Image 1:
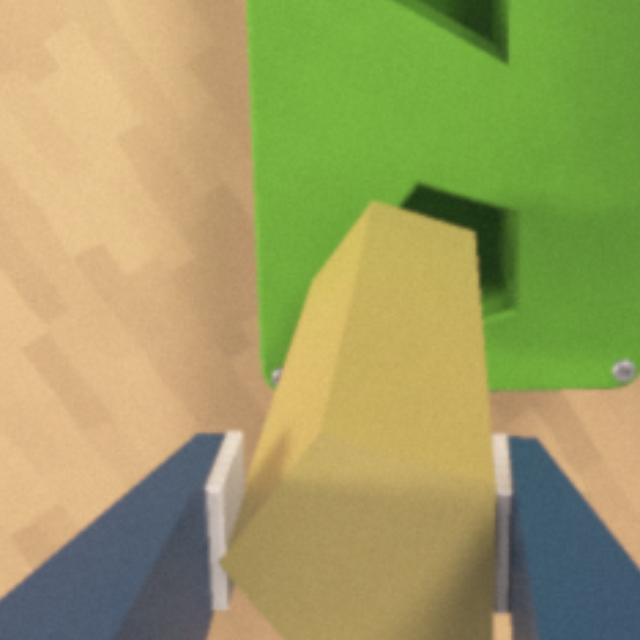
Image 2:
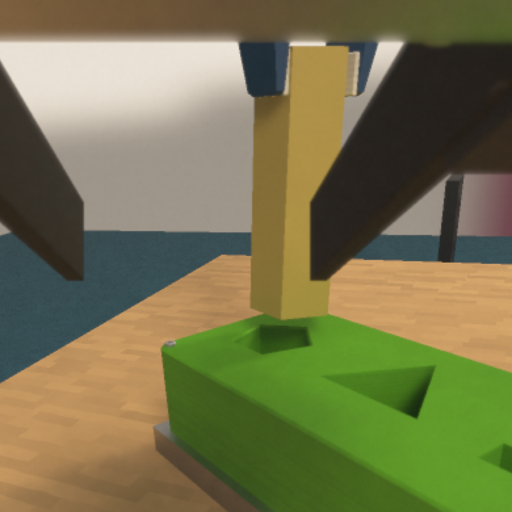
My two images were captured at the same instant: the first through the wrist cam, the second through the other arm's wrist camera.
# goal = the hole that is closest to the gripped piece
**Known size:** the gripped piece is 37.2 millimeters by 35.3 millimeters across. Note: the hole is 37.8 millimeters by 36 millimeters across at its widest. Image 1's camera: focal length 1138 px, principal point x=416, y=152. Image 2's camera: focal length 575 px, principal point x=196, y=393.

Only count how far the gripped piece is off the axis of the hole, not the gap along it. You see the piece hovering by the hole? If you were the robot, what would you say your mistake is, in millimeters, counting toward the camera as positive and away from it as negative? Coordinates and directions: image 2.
-6.3 mm
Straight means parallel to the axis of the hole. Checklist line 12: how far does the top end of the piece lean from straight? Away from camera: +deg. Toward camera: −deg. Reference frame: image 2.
1.9°
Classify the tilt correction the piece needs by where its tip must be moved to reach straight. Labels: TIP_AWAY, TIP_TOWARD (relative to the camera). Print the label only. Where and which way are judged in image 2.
TIP_AWAY
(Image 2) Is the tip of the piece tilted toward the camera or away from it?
toward
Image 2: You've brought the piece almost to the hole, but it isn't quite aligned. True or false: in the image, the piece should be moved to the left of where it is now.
True
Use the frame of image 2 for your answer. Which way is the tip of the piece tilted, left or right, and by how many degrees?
Left, 3.2 degrees
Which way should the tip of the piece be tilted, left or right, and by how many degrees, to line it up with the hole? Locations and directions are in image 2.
Right, 3.2 degrees
